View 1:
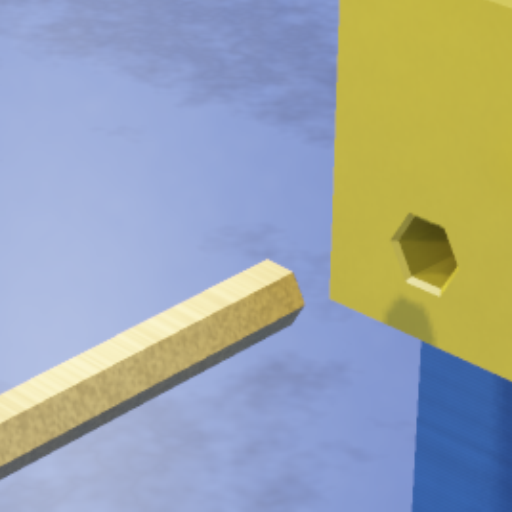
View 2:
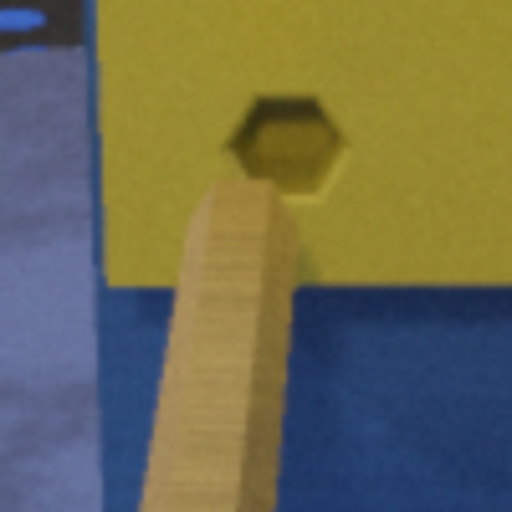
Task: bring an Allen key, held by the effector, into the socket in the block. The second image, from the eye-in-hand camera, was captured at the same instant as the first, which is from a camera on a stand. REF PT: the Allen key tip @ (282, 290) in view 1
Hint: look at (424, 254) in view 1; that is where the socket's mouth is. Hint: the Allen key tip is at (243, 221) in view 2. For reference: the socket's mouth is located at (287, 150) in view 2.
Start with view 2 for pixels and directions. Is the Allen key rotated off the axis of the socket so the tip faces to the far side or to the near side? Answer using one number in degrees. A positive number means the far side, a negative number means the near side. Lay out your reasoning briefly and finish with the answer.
If it were straight, the Allen key would be seen about 21° from end-on
It's seen about 23° from end-on
Its back end leans 23 - 21 = 2° to the far side, so its tip points to the near side
Final answer: -2

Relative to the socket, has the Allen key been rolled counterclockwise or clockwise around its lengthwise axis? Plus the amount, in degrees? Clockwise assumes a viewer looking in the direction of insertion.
2° clockwise

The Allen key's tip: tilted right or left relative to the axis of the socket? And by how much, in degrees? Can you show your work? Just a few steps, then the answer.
Tip at (243, 221)
30 mm back along its center line: (211, 483)
If it were straight, that would be at (223, 462)
The difference has a component of 11.0 px left
At about 22.31 px/mm, that's 11.0 / 22.31 = 0.5 mm
Its back end leans asin(0.5 / 30) = 1° that way, so its tip points right
Final answer: 1° right

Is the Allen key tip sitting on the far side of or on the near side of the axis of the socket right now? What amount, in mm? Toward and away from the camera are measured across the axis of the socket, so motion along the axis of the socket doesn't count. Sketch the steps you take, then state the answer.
View 2: tip at (243, 221), socket at (287, 150)
View 1: tip at (282, 290), socket at (424, 254)
Let g be the gap along the axis, d the offset away from view 2's camera, and s the offset to the right in view 2
s ≈ -2.2 mm
In view 2 it looks 3.9 mm out along the axis: 0.34 g + 0.94 d + 0.02 s = 3.9
In view 1 it looks 12.0 mm out along the axis: 0.72 g + 0.48 d - 0.5 s = 12.0
Solving: g = 16.3 mm, d = -1.7 mm
Final answer: 1.7 mm to the near side

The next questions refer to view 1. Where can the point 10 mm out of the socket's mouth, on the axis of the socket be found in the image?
(349, 292)

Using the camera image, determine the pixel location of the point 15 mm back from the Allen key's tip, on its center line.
(153, 357)

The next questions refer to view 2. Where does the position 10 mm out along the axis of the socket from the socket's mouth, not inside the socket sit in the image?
(284, 211)

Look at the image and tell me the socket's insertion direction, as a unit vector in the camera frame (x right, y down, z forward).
[0.02, -0.32, 0.95]

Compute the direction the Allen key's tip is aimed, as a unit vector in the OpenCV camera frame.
[0.04, -0.36, 0.93]

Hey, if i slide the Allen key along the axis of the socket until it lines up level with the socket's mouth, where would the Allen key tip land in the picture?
(252, 120)

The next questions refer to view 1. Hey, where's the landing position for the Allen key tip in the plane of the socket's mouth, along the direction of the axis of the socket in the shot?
(408, 228)
